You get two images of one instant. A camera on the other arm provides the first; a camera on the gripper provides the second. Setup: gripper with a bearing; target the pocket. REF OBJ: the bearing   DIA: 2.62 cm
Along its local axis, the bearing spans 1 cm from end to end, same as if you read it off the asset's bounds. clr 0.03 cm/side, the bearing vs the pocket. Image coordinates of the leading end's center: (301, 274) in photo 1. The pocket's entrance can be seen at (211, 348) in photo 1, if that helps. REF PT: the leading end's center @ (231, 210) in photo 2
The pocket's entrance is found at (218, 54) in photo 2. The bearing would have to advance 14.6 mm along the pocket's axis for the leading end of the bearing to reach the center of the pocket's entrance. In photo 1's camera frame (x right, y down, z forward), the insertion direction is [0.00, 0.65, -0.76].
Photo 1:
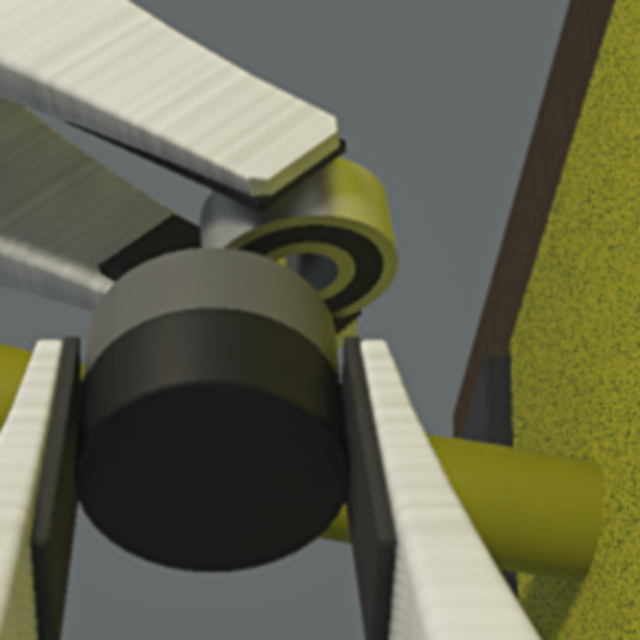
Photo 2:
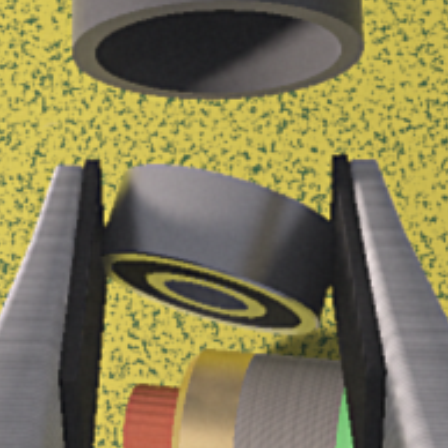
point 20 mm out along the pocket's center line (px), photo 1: (210, 253)
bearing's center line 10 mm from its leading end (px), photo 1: (293, 216)
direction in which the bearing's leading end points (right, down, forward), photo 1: [0.08, 0.84, -0.53]
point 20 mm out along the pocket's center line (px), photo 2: (222, 232)
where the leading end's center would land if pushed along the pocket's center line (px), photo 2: (228, 90)
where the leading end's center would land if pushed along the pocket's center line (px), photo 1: (307, 344)

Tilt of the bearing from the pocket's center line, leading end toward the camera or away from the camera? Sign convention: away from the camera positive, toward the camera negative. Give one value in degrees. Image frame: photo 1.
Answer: 17.3

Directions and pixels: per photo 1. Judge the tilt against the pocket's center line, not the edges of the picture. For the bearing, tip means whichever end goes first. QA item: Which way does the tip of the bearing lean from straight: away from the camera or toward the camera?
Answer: The tip leans 17.3° away from the camera.

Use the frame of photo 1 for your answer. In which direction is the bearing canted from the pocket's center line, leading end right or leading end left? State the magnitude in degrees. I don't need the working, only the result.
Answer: right, 3.7°

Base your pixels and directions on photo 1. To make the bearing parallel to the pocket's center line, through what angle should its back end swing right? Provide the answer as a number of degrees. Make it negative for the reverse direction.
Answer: 3.7
